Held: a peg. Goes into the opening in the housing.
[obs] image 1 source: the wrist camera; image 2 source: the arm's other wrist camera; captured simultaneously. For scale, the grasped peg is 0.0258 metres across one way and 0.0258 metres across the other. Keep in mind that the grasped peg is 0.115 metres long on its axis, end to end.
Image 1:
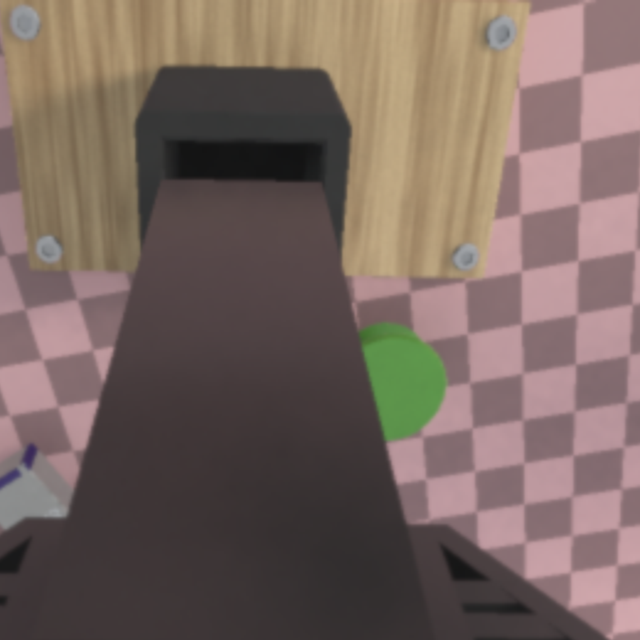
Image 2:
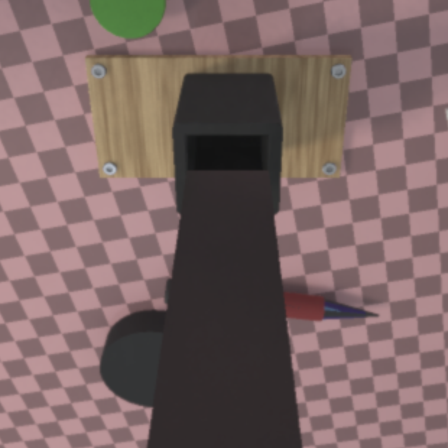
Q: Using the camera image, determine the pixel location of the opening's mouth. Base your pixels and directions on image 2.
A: x=227, y=171
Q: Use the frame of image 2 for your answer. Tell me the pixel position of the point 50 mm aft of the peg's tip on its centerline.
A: x=226, y=318
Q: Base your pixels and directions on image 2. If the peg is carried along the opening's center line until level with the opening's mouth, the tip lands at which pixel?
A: x=228, y=171
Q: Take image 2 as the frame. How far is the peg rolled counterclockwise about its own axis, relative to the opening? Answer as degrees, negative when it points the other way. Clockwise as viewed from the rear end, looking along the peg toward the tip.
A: 0.0
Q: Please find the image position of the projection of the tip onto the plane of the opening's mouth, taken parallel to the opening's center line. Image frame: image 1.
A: x=240, y=224
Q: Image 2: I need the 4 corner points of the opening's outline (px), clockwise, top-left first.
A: x=186, y=136, x=268, y=136, x=266, y=205, x=189, y=205
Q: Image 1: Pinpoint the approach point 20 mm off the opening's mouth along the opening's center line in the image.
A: x=241, y=259
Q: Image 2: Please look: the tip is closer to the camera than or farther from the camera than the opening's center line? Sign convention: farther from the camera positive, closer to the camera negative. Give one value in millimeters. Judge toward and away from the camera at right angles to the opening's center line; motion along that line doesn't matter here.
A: 0.1
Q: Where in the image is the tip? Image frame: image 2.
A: x=227, y=204
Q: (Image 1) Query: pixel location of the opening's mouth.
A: x=241, y=225
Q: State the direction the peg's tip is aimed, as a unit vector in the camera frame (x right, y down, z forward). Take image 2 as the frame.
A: [0.00, -0.45, 0.89]
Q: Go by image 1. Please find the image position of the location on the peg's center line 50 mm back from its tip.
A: x=238, y=389
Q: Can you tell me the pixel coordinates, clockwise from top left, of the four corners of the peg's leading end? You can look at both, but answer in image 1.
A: x=161, y=179, x=321, y=182, x=311, y=336, x=166, y=333
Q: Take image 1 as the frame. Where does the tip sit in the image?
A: x=240, y=261
